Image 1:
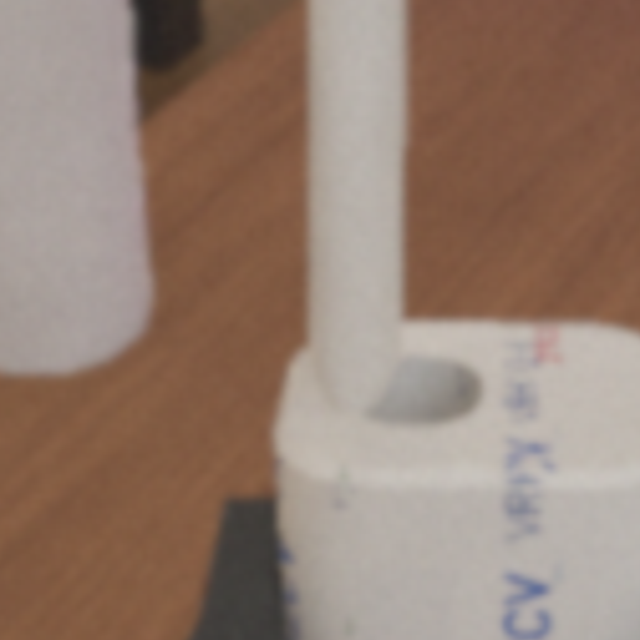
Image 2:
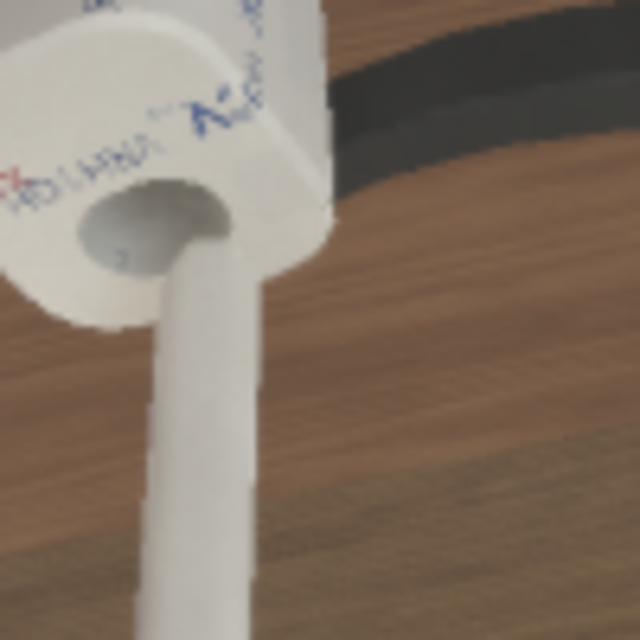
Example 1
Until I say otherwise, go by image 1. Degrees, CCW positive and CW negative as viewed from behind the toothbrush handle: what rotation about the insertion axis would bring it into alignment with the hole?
23°

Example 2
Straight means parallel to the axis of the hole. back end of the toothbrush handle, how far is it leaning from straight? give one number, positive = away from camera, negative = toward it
+2°

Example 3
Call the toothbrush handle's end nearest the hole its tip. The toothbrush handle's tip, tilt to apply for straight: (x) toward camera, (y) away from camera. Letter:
y

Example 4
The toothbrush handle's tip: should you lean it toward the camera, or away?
away

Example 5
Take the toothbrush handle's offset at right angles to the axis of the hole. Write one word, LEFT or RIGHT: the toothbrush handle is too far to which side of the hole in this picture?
LEFT

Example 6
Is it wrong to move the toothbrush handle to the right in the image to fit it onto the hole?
No

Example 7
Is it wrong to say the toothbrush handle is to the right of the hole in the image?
Yes

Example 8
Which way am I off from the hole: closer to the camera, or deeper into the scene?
Closer to the camera.

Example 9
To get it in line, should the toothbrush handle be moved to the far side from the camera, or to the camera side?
To the far side from the camera, 2.4 mm.
